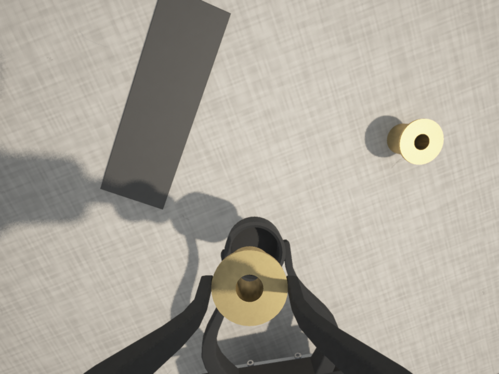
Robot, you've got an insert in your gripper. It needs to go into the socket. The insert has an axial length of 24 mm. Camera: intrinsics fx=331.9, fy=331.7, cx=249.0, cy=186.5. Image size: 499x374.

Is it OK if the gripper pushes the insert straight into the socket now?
No. Shift the insert 2.8 mm to the right. Then guide it straight in.

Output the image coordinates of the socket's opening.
(254, 252)

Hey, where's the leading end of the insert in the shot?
(249, 269)

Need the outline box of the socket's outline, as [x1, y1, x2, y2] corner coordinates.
[230, 227, 279, 276]

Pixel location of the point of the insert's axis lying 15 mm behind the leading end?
(249, 280)

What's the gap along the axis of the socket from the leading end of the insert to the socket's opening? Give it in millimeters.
Can't tell exactly when looking along the axis: probably 14 to 33 mm. A side view would help.

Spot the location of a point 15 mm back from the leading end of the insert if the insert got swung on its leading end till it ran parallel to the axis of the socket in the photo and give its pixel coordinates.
(249, 280)

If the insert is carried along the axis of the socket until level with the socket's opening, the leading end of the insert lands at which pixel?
(249, 255)
